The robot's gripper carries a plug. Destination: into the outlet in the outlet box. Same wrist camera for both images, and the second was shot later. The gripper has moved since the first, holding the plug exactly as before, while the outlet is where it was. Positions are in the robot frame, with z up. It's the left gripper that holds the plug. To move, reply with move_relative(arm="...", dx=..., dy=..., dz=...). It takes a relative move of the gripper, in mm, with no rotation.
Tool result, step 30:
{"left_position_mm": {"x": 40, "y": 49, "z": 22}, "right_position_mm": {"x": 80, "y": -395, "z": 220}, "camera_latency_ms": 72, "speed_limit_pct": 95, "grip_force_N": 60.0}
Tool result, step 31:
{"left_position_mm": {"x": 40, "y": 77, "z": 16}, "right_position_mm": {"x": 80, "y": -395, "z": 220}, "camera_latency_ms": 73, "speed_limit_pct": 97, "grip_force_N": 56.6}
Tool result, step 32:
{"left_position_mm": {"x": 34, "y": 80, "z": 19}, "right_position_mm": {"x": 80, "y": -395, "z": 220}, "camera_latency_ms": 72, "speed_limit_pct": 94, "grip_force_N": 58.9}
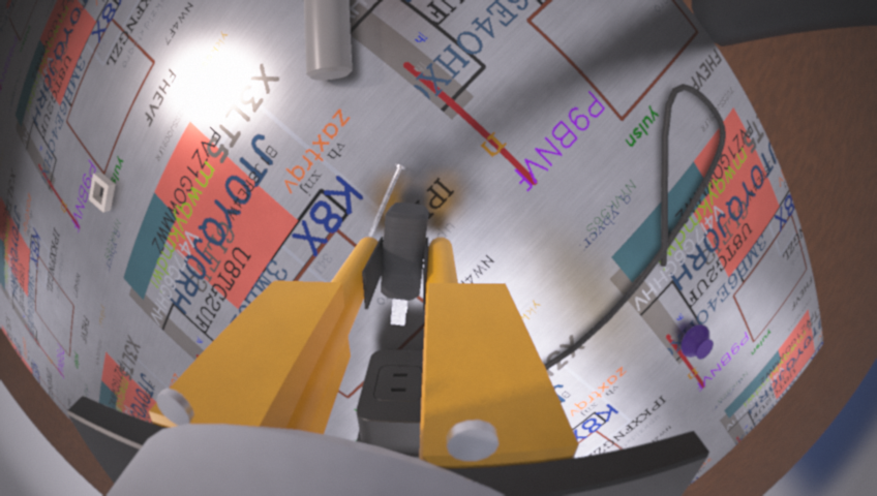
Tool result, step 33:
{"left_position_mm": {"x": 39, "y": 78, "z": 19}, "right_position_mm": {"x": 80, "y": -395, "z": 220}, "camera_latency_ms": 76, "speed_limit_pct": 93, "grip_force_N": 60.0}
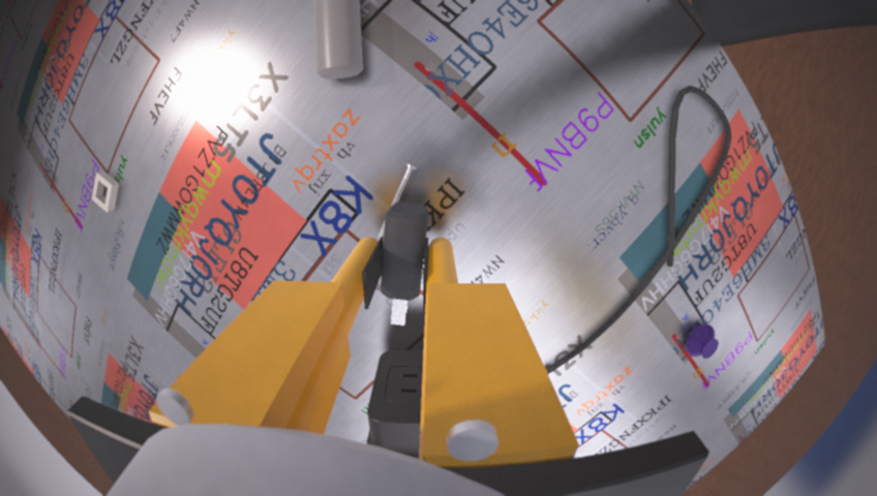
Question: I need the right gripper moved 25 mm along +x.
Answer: move_relative(arm="right", dx=25, dy=0, dz=0)
